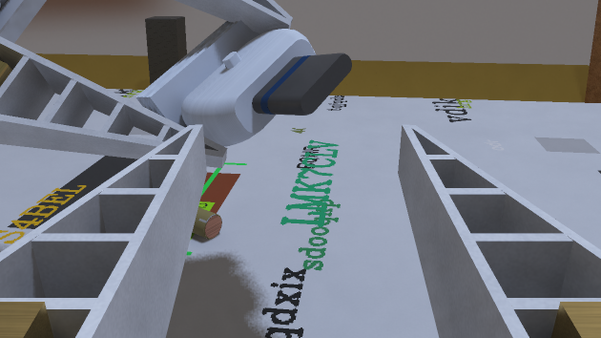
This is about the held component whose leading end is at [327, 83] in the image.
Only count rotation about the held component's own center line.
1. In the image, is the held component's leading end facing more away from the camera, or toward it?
toward
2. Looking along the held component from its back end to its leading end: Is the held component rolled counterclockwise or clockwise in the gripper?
counterclockwise
